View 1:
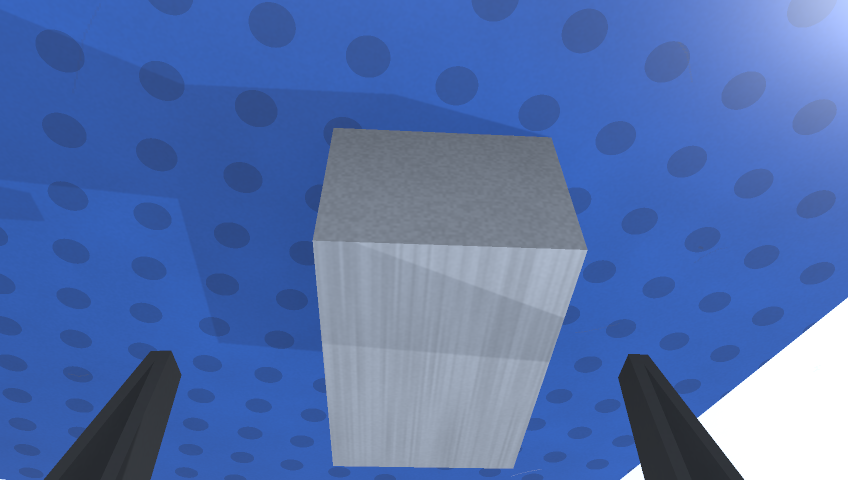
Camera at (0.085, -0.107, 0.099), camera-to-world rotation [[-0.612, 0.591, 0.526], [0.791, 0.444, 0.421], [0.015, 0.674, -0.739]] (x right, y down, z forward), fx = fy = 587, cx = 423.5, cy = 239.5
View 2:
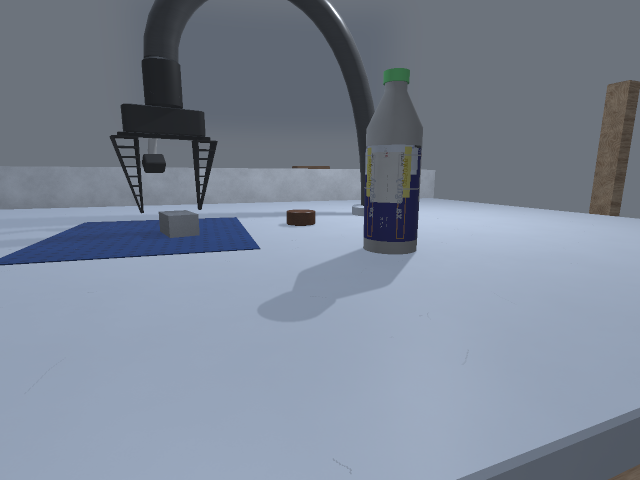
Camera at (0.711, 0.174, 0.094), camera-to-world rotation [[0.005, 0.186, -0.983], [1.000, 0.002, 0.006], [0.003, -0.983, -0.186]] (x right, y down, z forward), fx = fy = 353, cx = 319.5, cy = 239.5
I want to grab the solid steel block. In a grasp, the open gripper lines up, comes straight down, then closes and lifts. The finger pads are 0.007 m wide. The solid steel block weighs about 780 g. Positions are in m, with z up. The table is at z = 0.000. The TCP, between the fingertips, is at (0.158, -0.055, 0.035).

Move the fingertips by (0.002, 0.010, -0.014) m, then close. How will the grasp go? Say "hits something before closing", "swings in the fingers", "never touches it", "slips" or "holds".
holds

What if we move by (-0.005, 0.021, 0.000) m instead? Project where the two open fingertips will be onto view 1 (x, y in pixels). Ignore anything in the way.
(293, 390) and (712, 392)

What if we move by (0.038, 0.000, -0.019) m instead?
(139, 371) and (480, 373)
